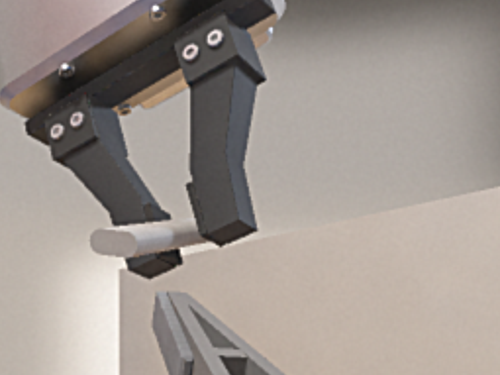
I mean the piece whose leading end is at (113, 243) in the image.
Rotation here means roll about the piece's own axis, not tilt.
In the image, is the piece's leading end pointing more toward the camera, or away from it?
Toward

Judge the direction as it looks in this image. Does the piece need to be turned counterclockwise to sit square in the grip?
Yes
